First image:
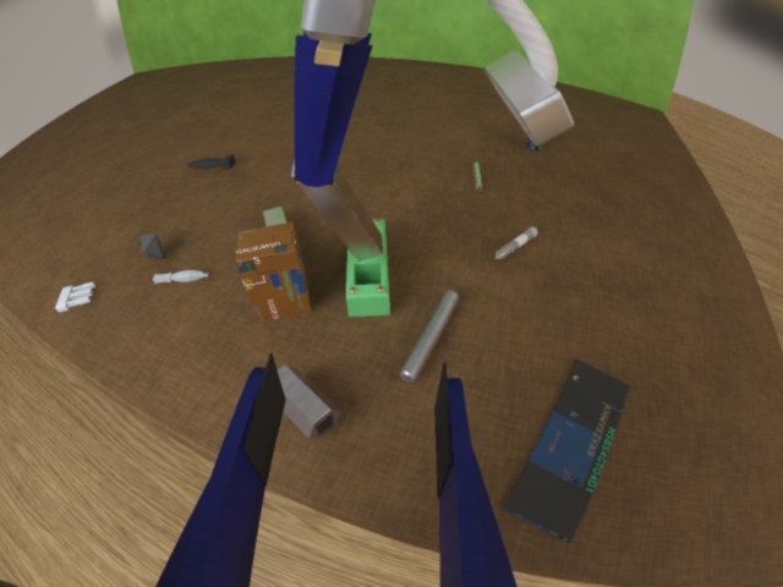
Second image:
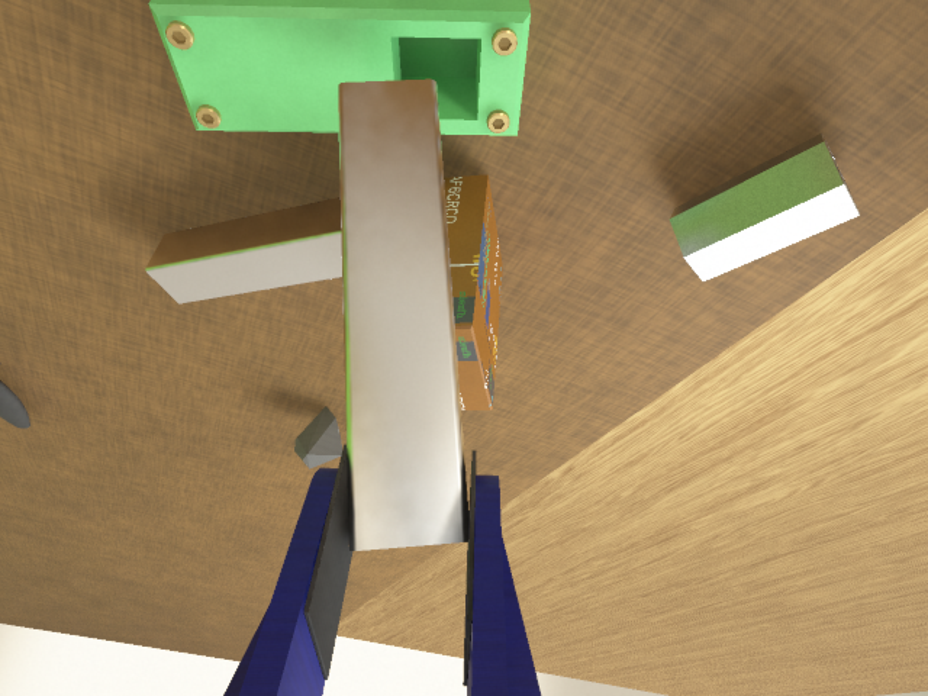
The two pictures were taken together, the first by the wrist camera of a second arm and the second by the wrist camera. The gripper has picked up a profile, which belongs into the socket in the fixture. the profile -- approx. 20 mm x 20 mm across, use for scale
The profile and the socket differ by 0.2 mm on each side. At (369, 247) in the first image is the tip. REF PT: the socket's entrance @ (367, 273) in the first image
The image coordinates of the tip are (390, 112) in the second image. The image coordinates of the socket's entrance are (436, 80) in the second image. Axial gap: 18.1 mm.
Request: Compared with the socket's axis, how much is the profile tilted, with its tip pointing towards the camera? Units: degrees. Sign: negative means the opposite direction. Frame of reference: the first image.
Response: -4
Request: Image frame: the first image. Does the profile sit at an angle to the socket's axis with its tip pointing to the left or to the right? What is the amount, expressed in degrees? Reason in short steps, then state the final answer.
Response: Tip at (369, 247)
50 mm back along its center line: (337, 202)
If it were straight, that would be at (366, 193)
The difference has a component of 28.9 px to the left
At about 1.57 px/mm, that's 28.9 / 1.57 = 18.4 mm
Its rear end leans asin(18.4 / 50) = 22° that way, so its tip points to the right
So: 22° right
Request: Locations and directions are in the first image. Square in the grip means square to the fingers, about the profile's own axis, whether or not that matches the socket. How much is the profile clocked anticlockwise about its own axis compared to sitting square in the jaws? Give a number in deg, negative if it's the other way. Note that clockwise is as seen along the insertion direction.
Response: -2
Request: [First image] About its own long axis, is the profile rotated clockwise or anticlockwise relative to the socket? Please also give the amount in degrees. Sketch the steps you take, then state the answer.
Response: Across its tip, its midline runs from (357, 251) to (382, 243)
Matched to the socket, that would run from (357, 251) to (382, 243)
So it's rolled about 0°
So: 0°
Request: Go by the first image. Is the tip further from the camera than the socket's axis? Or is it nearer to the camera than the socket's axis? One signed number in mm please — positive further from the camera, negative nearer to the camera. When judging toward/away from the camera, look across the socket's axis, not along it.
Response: +9.4
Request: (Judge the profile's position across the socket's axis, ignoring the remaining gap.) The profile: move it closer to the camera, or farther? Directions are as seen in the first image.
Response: Closer
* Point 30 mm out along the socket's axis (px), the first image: (364, 245)
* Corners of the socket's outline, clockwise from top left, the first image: (353, 264), (380, 263), (381, 283), (353, 285)
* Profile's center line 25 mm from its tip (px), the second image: (396, 217)
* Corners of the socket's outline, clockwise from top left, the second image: (390, 36), (481, 38), (477, 120), (396, 118)
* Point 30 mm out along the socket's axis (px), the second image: (434, 158)
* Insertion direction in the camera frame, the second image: [-0.01, -0.80, 0.59]
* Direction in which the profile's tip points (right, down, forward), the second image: [-0.08, -0.96, 0.26]
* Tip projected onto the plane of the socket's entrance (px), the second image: (395, 68)
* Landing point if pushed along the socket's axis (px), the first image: (370, 264)
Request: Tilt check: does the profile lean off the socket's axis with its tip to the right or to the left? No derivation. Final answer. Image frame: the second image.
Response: Left
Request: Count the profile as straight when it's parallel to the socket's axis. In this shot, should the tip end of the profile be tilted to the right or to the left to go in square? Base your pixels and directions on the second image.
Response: It should be tilted to the right.
